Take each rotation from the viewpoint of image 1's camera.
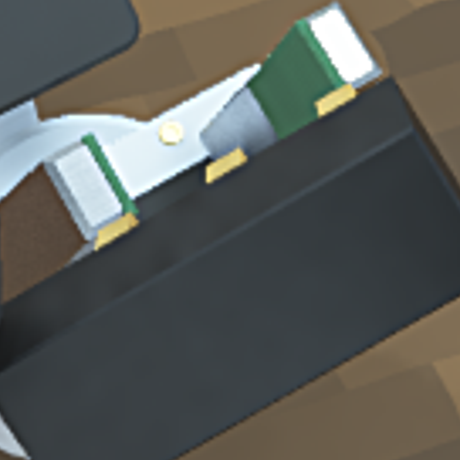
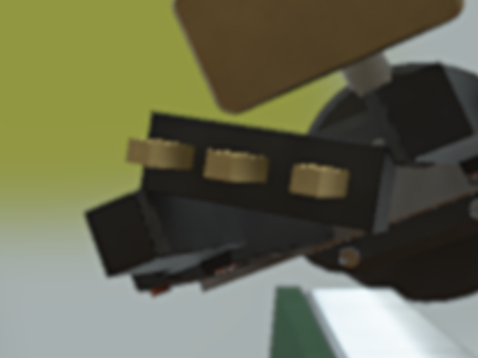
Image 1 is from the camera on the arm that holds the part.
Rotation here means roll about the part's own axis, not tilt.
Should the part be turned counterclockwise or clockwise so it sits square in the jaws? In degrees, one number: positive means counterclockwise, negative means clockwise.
-31
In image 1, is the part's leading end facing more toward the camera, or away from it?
away
